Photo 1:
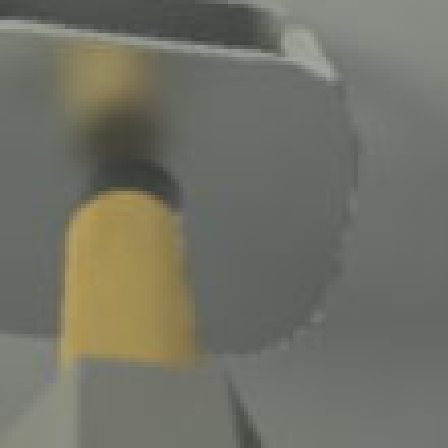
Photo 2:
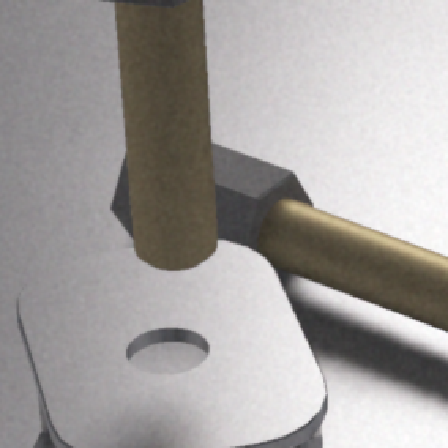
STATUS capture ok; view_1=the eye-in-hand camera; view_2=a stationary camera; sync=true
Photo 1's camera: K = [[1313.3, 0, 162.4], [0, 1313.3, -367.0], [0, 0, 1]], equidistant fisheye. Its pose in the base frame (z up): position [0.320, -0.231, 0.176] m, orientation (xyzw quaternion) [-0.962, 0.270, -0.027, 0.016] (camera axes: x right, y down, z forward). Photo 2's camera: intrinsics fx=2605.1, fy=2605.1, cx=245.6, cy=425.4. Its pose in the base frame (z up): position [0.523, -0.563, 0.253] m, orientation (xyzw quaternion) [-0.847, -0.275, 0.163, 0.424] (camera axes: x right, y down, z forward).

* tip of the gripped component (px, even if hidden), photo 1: x=125, y=237
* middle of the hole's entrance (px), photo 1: x=131, y=206
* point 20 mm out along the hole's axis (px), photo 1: x=134, y=267
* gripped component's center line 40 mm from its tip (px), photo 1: x=132, y=403
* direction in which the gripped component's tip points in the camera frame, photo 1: [-0.04, 0.05, 1.00]
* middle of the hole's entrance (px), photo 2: x=167, y=350
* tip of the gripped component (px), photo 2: x=176, y=253
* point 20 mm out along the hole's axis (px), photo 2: x=160, y=249
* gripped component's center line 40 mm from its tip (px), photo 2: x=161, y=34
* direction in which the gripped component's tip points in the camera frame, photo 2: [0.04, 0.81, 0.59]
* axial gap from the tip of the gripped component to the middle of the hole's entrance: 17.7 mm
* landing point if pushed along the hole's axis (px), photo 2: x=182, y=343
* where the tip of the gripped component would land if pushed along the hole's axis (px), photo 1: x=122, y=186
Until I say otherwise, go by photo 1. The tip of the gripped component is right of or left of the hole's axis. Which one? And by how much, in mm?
left, 1.0 mm
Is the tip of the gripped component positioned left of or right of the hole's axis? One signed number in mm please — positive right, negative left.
-1.0
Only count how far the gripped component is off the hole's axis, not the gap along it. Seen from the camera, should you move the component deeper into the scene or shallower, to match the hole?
Deeper
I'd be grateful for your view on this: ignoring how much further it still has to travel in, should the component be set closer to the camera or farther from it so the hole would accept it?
farther
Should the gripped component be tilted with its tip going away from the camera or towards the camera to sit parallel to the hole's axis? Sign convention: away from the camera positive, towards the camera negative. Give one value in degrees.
0
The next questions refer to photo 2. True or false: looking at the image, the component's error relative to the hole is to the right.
True
